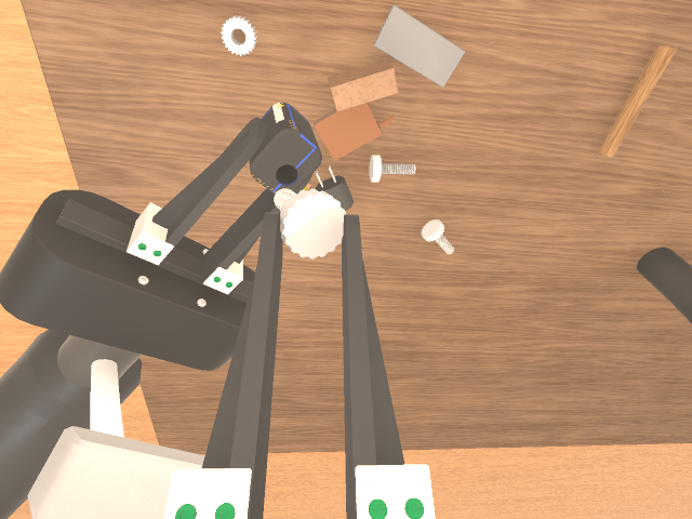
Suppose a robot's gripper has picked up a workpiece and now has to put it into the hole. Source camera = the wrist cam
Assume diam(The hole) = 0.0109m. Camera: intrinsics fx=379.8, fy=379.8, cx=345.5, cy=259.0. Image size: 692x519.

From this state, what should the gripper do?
Tilt the workpiece's back end 13° to the left and 16° away from the viewer, pivoting on its tip. Move the workpiece 0.33 cm to the right. Then push it straight in.
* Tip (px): (284, 199)
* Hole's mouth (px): (287, 175)
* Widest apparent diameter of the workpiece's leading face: 22 px
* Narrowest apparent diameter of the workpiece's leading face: 21 px
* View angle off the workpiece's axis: 21°
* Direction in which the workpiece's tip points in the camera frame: [-0.41, -0.37, 0.83]
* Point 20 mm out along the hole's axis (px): (292, 198)
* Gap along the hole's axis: 1.91 cm
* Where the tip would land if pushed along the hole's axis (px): (280, 177)
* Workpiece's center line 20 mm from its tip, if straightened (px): (290, 226)
